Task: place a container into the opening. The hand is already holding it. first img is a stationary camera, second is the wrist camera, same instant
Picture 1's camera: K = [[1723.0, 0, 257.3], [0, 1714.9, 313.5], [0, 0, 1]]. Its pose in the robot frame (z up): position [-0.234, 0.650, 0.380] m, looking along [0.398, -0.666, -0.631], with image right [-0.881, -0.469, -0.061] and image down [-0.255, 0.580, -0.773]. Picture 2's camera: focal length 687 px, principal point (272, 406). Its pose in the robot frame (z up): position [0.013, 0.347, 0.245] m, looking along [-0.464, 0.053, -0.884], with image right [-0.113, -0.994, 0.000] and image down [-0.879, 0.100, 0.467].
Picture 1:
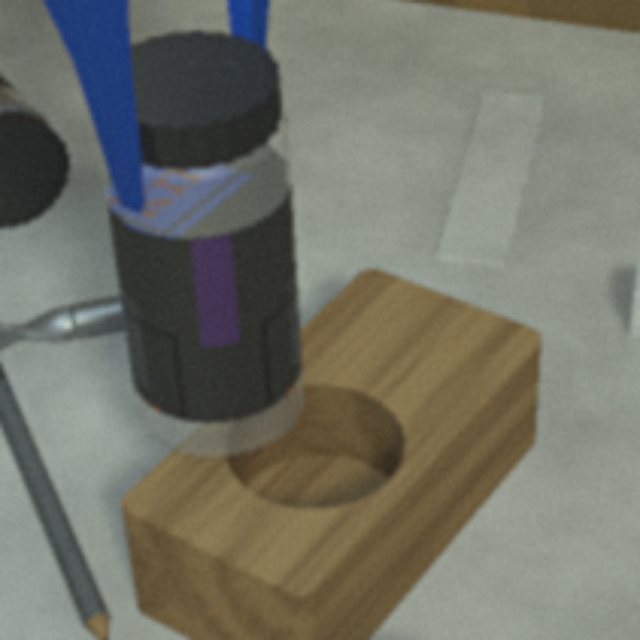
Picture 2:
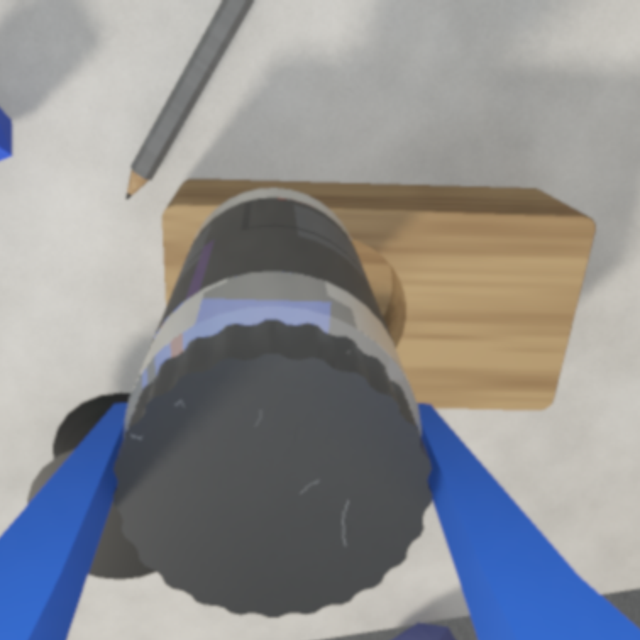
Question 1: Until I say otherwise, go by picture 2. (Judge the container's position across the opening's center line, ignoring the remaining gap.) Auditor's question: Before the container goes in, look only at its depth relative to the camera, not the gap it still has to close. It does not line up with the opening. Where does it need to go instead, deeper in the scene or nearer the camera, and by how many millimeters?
Deeper in the scene, 21.5 mm
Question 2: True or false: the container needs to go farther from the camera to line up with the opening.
True
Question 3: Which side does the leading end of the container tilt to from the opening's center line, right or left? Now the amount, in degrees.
0.0°
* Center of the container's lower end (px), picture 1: (220, 403)
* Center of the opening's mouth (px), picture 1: (315, 444)
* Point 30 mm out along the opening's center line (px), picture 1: (310, 364)
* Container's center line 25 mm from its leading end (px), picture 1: (213, 333)
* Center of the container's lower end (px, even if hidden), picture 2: (272, 274)
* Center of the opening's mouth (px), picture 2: (324, 317)
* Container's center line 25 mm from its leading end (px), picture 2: (272, 305)
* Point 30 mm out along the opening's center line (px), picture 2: (331, 356)
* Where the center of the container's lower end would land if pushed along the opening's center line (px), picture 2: (272, 254)
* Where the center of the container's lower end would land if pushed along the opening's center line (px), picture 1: (225, 453)
